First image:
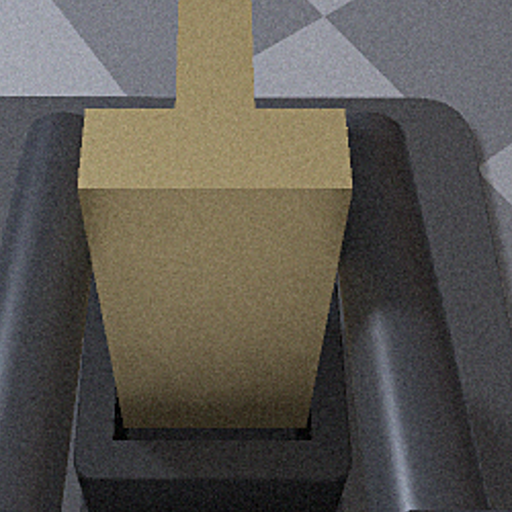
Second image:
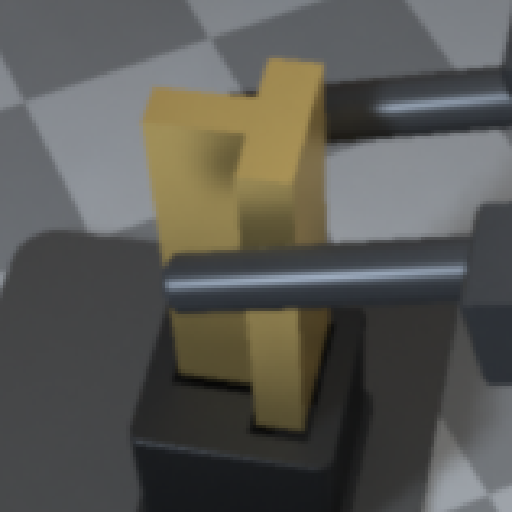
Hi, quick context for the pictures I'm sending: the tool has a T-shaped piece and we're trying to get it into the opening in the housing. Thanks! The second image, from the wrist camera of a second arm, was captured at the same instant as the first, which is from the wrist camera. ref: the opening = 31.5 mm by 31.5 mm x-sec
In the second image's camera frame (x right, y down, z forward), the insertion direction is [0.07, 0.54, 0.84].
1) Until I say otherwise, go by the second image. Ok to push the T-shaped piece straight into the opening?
Yes. It's lined up and straight, so slide it straight in.
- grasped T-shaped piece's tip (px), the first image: [215, 338]
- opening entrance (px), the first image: [212, 341]
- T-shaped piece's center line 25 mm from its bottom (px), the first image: [215, 271]
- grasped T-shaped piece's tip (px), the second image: [249, 365]
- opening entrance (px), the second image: [249, 371]
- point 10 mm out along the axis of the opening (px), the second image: [246, 342]
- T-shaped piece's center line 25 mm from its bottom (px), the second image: [243, 291]
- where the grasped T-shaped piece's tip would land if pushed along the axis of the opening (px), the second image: [250, 370]
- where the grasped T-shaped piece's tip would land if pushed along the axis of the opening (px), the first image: [214, 342]
